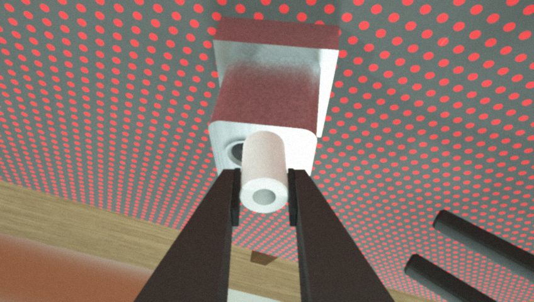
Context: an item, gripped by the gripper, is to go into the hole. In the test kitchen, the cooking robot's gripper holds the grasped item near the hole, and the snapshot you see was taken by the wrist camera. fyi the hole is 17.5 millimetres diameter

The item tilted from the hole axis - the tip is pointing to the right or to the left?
Left
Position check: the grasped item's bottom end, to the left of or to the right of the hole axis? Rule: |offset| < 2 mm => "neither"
Right
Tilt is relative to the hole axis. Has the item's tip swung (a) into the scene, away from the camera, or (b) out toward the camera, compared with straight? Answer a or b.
a
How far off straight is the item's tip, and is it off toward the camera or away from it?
17°, away from the camera
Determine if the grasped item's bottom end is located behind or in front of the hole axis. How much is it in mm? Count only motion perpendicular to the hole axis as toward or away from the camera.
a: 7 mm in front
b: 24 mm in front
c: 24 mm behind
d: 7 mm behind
b
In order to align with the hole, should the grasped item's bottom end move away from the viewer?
Yes
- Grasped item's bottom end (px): (264, 147)
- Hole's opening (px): (249, 156)
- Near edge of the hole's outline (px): (251, 145)
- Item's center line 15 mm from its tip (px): (264, 174)
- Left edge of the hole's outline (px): (230, 153)
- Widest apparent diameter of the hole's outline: 38 px
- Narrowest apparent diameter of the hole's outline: 21 px
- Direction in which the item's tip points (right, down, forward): [0.00, -0.62, 0.78]
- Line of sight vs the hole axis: 56 degrees
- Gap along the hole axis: 11 mm
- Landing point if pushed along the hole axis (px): (267, 125)
